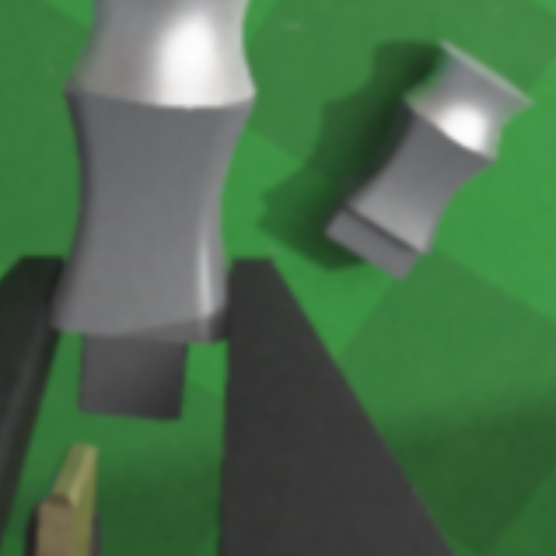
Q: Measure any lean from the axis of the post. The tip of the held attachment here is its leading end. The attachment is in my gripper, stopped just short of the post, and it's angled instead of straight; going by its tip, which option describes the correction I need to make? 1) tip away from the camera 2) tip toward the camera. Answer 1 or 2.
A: 1
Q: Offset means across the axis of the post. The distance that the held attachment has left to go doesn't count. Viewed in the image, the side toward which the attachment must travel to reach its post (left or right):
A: Left
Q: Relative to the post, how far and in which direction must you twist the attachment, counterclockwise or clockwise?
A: Twist it 4.6° clockwise.
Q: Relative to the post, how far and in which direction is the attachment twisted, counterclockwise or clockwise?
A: It's twisted 4.6° counterclockwise.
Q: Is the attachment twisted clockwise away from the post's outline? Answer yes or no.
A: No
